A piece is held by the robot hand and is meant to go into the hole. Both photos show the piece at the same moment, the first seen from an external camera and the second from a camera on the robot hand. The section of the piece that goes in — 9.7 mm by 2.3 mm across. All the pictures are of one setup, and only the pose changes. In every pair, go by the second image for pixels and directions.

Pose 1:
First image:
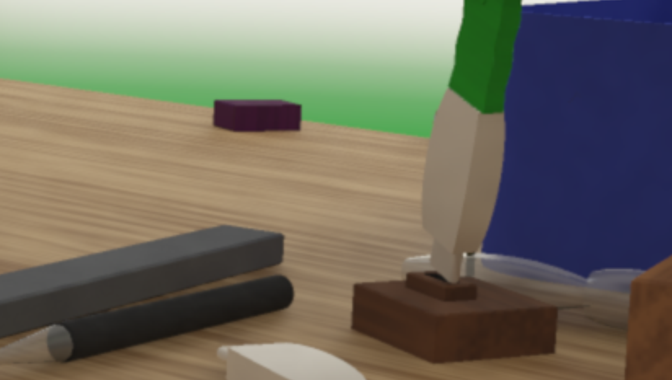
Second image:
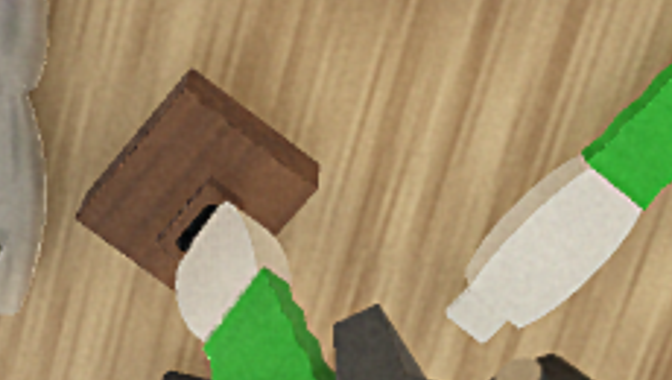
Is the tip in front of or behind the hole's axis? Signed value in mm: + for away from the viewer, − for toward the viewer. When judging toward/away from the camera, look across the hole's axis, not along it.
-1.6

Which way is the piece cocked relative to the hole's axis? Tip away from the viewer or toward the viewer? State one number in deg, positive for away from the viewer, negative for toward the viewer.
+14

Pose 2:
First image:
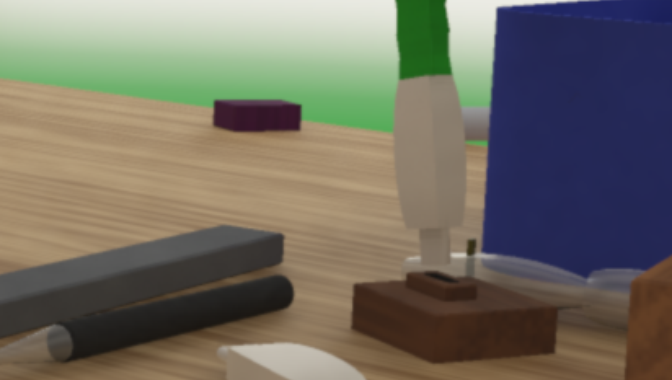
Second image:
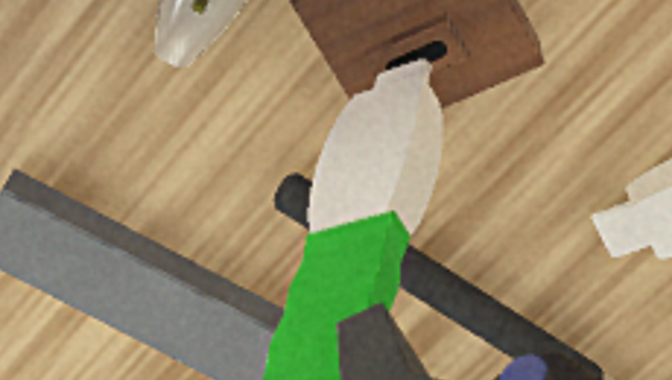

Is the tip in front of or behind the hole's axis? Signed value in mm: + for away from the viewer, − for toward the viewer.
+1.0

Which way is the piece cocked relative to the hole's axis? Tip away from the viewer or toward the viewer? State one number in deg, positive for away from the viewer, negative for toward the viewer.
-6

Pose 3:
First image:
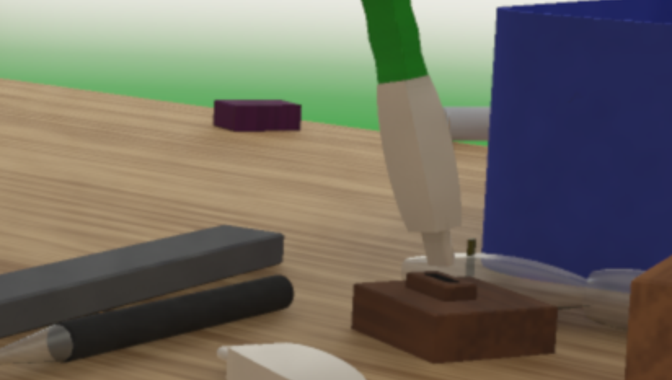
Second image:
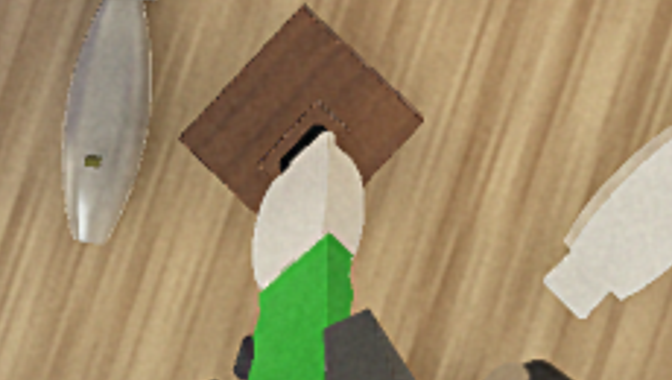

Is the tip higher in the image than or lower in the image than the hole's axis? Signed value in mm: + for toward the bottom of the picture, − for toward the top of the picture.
-0.4

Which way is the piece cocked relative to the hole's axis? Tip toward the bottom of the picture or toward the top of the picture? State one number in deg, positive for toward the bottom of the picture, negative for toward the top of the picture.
-16

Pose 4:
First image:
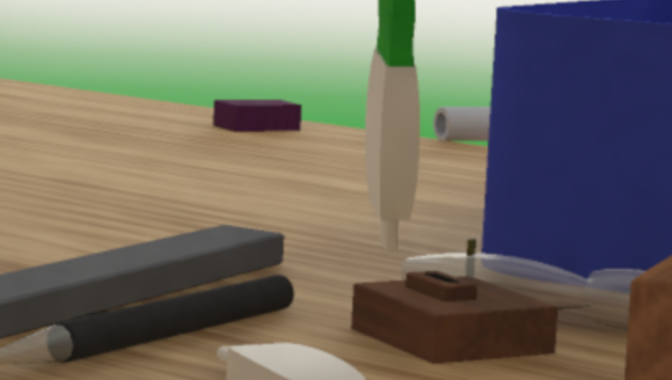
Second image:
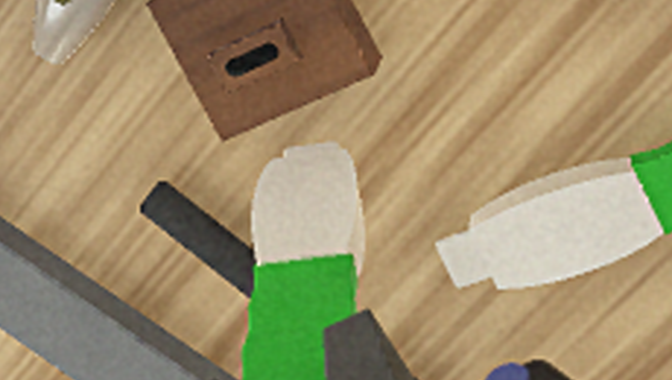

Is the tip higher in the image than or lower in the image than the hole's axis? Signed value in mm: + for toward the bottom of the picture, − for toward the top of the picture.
+11.9

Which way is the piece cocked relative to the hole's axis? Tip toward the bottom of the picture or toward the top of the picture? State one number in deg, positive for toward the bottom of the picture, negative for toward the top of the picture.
-2

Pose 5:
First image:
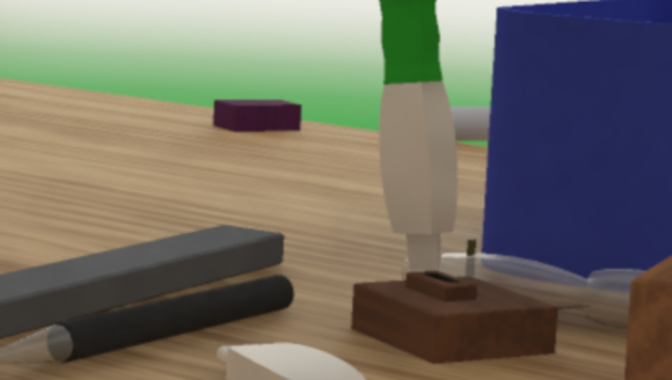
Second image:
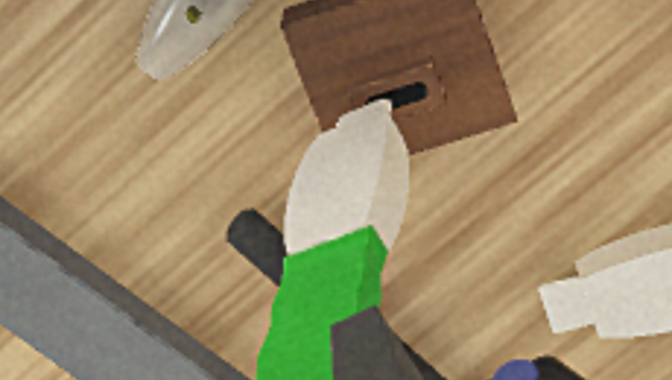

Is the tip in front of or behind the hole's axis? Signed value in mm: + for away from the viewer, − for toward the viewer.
+2.0

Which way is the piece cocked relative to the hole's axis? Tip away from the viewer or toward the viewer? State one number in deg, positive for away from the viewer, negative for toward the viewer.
-6
